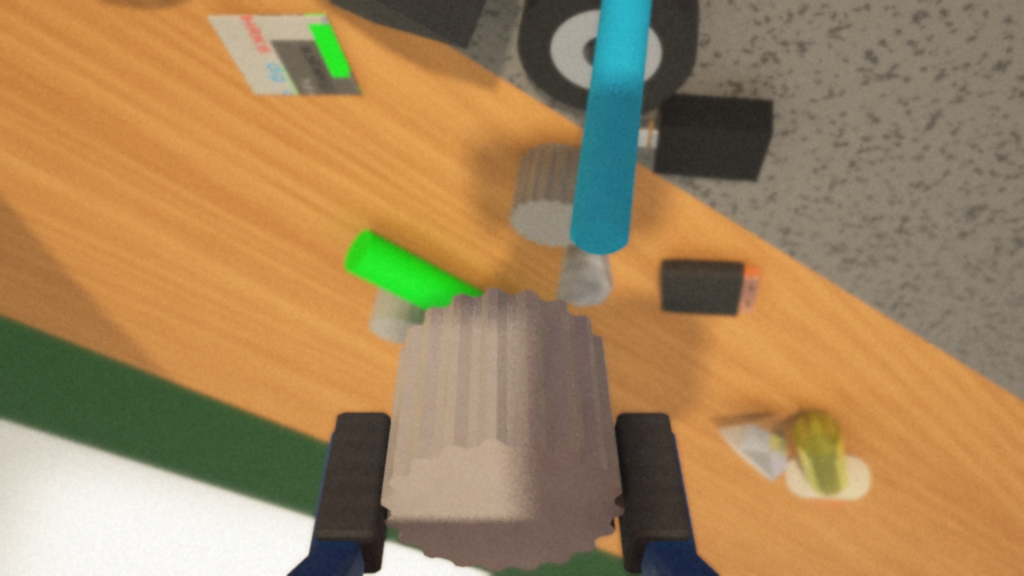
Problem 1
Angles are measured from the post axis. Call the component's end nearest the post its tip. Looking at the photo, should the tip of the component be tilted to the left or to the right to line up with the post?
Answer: To the right.
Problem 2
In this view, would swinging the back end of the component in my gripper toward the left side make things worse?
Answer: No
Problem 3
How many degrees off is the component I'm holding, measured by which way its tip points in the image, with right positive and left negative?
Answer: -8°
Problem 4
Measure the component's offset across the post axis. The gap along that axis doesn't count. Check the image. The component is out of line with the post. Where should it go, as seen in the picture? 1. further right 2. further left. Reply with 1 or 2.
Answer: 1
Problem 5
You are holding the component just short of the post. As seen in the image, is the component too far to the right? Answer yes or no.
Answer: No
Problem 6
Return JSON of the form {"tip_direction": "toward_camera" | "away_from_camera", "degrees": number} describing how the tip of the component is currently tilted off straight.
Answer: {"tip_direction": "away_from_camera", "degrees": 19}
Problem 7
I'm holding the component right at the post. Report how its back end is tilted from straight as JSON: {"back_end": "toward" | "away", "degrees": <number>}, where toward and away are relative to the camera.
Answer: {"back_end": "toward", "degrees": 19}
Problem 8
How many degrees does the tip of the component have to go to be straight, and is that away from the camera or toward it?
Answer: 19°, toward the camera
